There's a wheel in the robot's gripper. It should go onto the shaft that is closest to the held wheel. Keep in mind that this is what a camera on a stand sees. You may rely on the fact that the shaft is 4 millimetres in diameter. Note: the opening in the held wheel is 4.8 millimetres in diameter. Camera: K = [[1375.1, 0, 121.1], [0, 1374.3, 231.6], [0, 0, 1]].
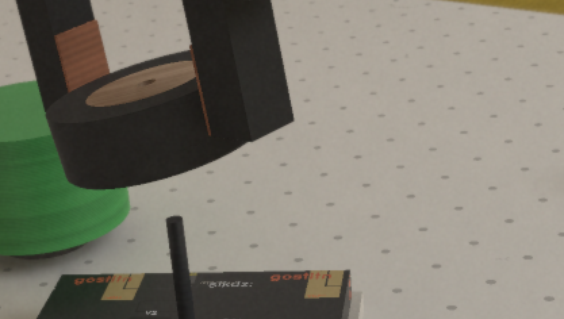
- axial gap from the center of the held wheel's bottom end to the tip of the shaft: 14.7 mm
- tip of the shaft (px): [174, 219]
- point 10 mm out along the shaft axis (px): [169, 179]
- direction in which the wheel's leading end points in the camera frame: [0.30, 0.90, 0.31]
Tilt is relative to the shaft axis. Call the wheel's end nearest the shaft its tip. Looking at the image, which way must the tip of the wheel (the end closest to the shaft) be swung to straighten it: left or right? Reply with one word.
left
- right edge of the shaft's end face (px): [182, 218]
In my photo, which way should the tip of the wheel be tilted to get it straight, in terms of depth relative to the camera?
Away from the camera
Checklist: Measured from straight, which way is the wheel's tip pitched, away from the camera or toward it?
The tip is pitched 5.2° toward the camera.
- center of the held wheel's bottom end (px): [166, 148]
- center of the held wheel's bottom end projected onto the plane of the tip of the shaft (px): [173, 206]
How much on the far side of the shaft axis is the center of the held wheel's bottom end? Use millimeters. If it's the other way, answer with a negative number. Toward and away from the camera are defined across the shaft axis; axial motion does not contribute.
7.2
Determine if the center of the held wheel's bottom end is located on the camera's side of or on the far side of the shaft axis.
far side
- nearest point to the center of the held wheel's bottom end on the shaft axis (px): [166, 160]
